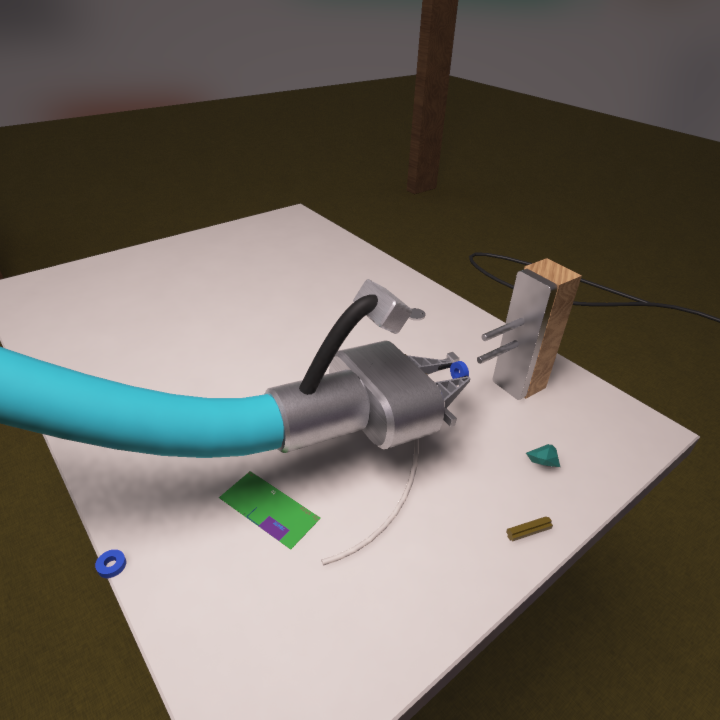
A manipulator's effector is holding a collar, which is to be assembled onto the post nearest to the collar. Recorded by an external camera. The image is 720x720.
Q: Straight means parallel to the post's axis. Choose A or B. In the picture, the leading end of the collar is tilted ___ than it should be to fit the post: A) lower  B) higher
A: A

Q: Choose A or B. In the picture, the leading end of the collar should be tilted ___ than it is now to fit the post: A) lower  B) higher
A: B

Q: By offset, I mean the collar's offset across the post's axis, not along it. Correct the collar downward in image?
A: No

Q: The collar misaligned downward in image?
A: Yes

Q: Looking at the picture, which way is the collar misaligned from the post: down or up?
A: Down

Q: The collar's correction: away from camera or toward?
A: Toward the camera.
